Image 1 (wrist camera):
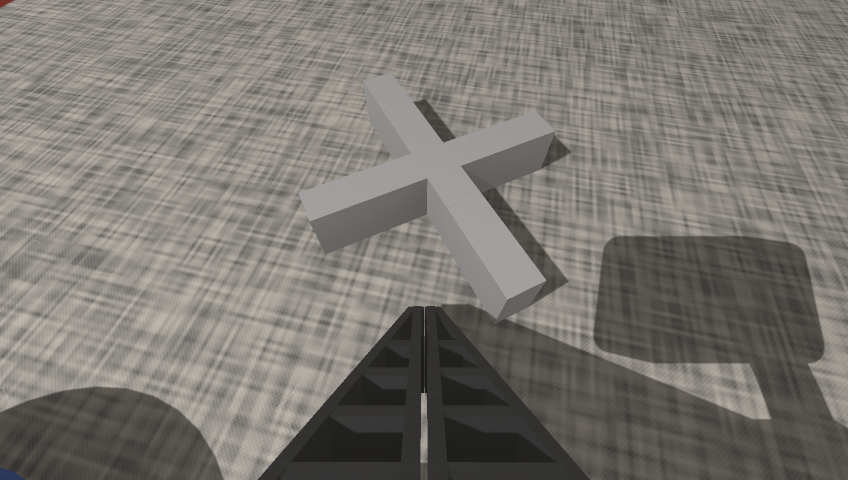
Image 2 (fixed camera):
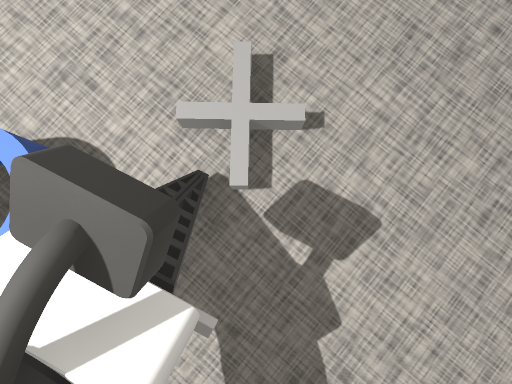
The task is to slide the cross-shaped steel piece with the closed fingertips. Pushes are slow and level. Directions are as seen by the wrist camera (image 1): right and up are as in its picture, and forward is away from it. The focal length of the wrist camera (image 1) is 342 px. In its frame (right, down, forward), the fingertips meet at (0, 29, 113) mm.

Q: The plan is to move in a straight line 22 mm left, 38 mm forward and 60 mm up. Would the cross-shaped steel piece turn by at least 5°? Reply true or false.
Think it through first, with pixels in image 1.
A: The push goes from (424, 329) to (374, 171).
In image 1, it goes mostly up.
The center of mass is at (434, 179).
The push's line passes left of the center of mass.
Pushing up, left of the center of mass, turns it clockwise.
Answer: true

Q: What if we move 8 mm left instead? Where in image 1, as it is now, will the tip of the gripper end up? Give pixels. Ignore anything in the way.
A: (399, 329)

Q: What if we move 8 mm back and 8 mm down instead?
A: (424, 363)

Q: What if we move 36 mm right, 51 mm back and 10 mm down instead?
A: (626, 460)
